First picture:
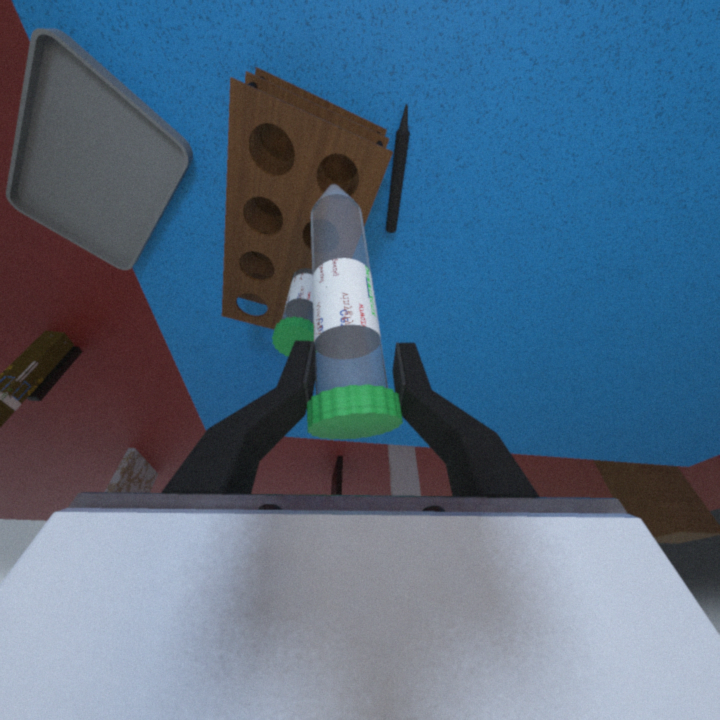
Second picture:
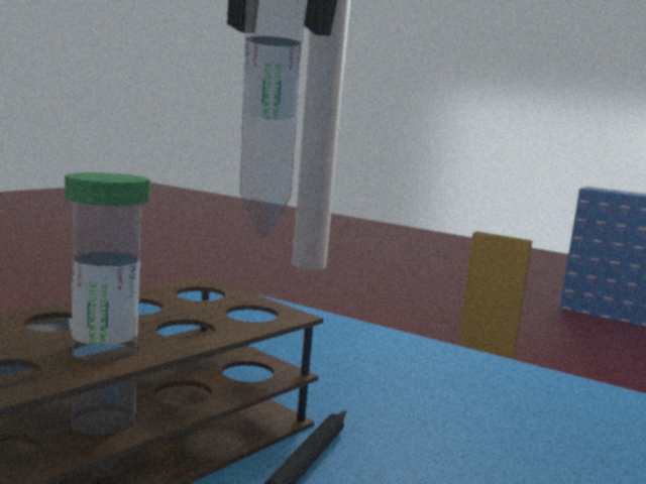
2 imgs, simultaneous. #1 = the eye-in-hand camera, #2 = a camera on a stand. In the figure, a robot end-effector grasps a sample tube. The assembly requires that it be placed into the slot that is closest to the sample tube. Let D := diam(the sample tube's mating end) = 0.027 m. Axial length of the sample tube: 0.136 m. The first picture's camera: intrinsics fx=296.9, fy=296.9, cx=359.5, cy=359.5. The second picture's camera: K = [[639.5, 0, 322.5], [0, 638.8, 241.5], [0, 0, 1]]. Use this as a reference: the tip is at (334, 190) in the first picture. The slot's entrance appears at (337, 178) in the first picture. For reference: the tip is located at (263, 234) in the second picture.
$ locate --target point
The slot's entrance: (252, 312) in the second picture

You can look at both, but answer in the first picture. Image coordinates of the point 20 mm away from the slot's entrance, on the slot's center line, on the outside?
(336, 189)
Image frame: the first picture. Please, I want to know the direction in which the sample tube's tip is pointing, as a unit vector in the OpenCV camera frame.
[-0.10, -0.88, 0.46]
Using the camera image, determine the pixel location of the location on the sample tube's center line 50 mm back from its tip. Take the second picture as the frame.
(268, 145)
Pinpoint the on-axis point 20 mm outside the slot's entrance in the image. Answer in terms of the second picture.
(254, 277)
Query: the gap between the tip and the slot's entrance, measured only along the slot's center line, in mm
42.3 mm
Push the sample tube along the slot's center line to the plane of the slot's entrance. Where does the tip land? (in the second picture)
(258, 309)
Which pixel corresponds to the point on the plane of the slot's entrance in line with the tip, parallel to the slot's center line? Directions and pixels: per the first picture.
(337, 166)
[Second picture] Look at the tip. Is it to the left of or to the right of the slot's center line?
Right
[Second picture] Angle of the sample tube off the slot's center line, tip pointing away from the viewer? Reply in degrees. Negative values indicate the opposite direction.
14.9
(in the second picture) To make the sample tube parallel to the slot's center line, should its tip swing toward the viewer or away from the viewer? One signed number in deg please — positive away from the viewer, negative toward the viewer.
-14.9
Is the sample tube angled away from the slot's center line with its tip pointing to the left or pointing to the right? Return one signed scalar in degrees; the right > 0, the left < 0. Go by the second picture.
0.9
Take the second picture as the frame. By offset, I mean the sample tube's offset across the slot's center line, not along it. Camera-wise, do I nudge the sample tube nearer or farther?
nearer
